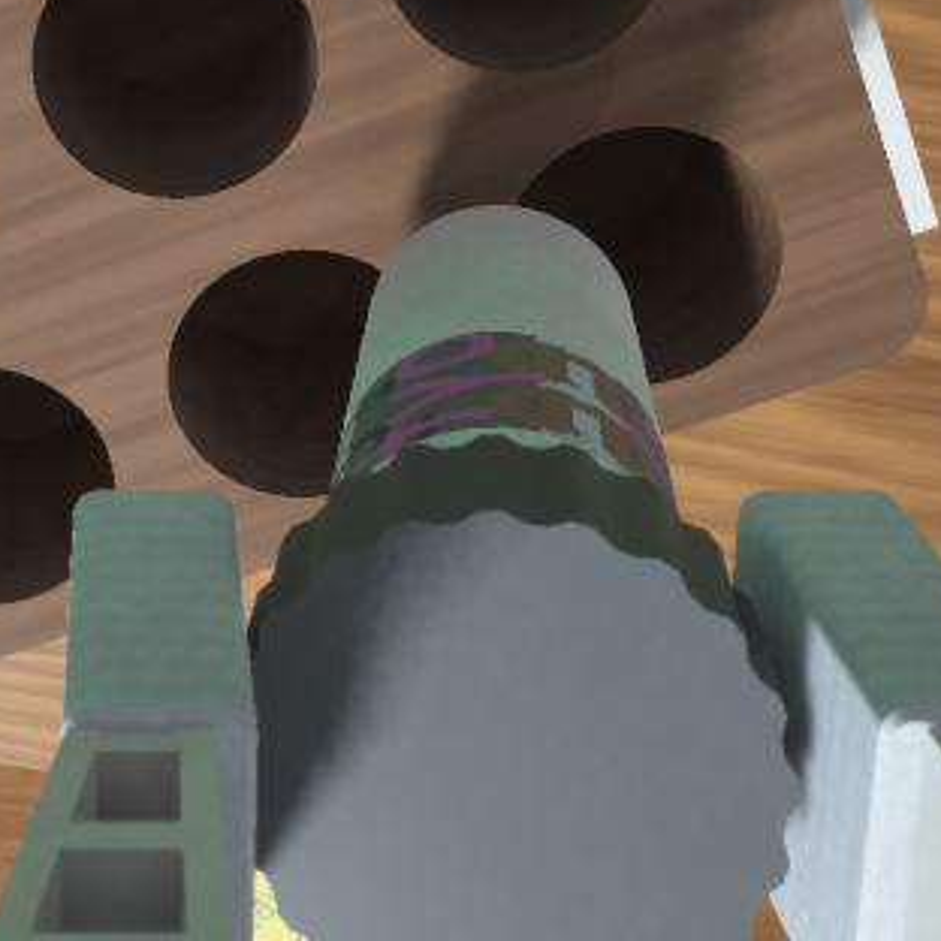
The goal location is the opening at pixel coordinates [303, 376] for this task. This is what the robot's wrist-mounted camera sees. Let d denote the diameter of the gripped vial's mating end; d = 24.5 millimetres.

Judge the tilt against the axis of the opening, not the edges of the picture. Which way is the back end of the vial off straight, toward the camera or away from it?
Toward the camera, by 9°.

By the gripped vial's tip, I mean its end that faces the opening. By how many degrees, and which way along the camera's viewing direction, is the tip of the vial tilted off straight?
9° away from the camera

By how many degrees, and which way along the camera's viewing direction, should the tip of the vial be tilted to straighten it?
9° toward the camera

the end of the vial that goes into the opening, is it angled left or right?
right

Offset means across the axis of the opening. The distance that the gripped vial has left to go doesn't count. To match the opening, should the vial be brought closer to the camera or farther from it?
Farther

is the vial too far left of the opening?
no

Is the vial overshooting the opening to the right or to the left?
right
